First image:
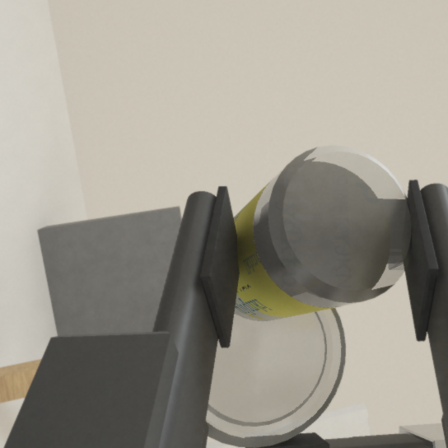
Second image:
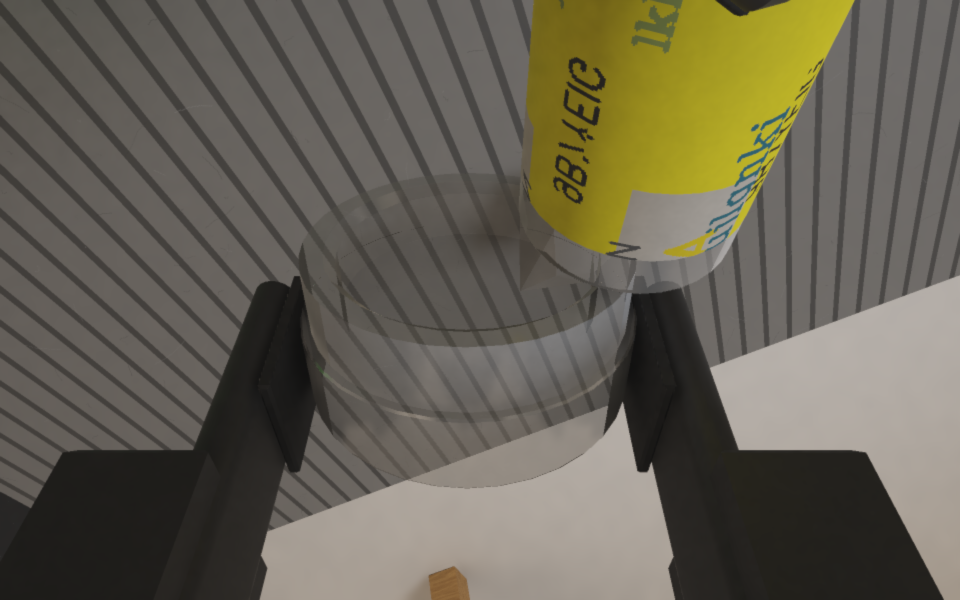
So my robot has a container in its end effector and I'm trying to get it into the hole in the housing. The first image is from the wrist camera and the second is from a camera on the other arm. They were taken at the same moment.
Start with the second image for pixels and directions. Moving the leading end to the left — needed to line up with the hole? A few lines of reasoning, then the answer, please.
Leading end at (622, 217), hole at (468, 241)
Gap along the axis ≈ 4.8 mm
Pushed straight in, it lands at (617, 246)
Its miss has a component of 149.6 px to the right
Scale that way ≈ 6.79 px/mm
Offset = 149.6 / 6.79 = 22.0 mm
Final answer: Yes
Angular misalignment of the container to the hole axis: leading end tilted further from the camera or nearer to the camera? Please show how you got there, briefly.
If it were straight, the container would be seen about 63° from end-on
It's seen about 45° from end-on
Its back end leans 63 - 45 = 18° nearer to the camera, so its leading end points further from the camera
Final answer: Further
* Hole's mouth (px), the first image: (255, 349)
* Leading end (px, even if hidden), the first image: (260, 266)
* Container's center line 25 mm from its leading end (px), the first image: (291, 250)
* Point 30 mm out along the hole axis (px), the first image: (247, 349)
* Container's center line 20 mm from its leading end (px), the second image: (654, 99)
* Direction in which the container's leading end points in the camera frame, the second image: [0.00, 0.58, 0.81]
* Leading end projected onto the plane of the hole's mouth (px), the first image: (261, 269)
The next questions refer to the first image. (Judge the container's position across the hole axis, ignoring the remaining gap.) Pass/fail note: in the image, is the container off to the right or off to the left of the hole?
Off to the right
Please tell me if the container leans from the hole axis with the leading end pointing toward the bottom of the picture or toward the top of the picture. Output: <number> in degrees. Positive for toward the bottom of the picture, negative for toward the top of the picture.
1
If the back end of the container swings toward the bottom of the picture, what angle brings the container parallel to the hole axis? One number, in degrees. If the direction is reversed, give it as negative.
1
